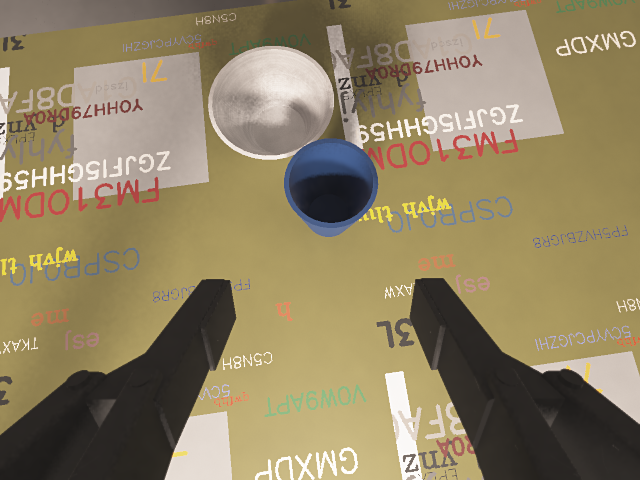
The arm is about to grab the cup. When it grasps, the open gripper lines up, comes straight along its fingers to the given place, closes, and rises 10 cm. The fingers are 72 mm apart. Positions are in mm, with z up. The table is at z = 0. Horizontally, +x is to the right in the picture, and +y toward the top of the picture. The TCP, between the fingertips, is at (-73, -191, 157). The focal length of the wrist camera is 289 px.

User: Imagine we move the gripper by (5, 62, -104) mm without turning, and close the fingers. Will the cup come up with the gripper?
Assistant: Yes

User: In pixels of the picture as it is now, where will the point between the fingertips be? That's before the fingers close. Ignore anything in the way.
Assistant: (328, 214)

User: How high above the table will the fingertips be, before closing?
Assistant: 54 mm
